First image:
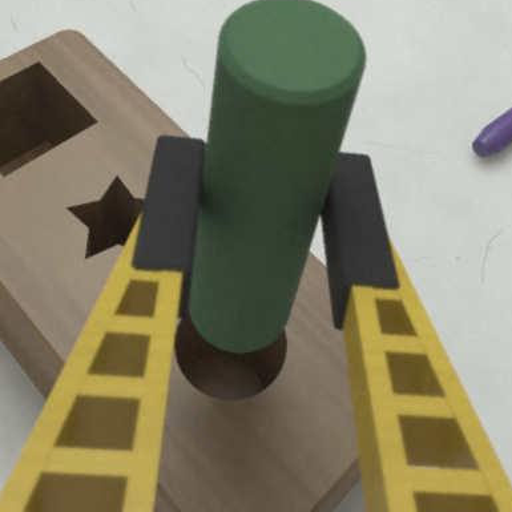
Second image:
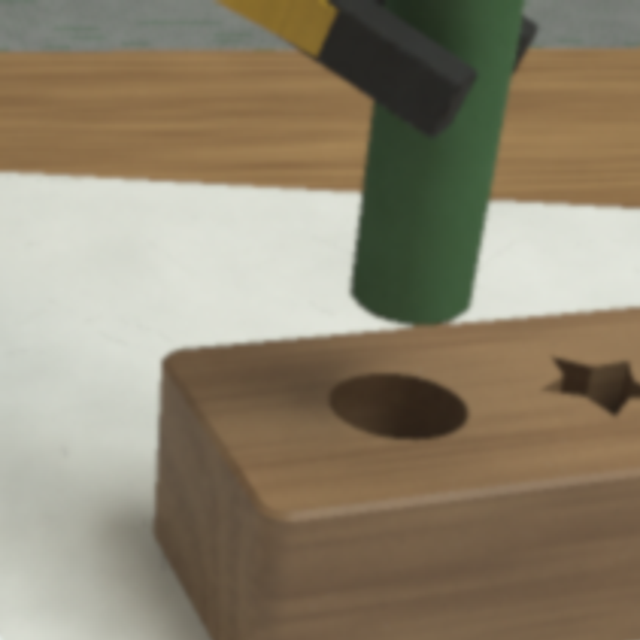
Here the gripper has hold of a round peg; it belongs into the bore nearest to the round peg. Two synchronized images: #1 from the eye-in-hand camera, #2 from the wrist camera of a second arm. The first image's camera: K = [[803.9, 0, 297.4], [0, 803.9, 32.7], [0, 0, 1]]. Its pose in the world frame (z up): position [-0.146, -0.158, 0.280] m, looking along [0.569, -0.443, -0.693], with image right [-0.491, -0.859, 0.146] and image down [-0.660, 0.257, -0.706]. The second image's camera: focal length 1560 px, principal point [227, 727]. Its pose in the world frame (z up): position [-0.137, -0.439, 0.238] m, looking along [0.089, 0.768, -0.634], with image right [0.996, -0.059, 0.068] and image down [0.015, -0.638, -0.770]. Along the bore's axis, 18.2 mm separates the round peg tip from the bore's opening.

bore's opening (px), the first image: [231, 342]
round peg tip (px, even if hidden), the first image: [239, 305]
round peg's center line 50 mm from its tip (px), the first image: [271, 148]
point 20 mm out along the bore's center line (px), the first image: [240, 296]
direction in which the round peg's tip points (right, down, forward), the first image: [-0.15, 0.71, 0.69]
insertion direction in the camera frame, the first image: [-0.15, 0.71, 0.69]
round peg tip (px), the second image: [409, 302]
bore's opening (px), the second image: [398, 405]
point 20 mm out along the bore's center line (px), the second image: [415, 293]
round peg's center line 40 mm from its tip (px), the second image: [448, 42]
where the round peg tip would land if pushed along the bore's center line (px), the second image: [393, 404]
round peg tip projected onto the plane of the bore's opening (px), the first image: [231, 346]

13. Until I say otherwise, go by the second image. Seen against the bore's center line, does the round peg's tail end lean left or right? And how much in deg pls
0 degrees

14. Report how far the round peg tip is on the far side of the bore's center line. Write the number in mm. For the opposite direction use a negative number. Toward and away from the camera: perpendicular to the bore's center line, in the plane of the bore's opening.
0

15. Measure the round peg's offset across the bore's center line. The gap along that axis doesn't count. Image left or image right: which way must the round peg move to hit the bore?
Image right

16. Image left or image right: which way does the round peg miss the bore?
Image left

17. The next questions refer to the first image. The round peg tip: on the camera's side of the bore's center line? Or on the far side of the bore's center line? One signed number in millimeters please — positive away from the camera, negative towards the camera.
-1

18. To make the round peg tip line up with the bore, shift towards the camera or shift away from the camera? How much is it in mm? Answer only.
away, 1 mm
